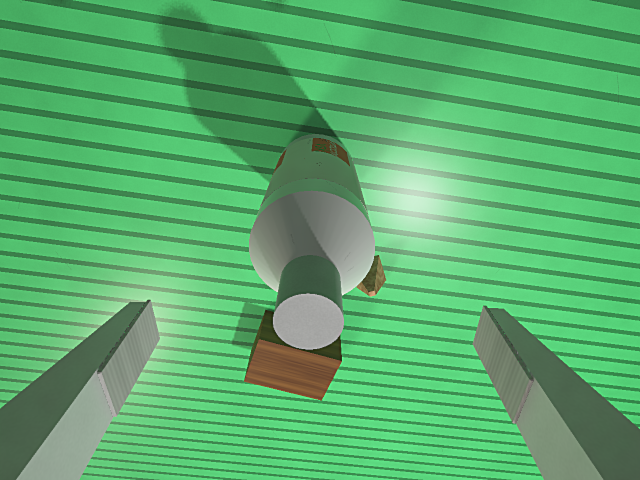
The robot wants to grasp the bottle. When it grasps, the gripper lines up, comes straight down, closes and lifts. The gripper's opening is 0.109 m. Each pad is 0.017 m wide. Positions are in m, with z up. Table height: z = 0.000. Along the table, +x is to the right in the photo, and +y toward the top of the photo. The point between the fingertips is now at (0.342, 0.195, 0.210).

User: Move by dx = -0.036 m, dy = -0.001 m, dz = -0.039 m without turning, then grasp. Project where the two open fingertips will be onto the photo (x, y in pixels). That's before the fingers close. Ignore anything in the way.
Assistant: (109, 262) and (360, 267)

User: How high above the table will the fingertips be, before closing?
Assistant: 0.171 m

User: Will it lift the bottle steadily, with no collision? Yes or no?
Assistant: No
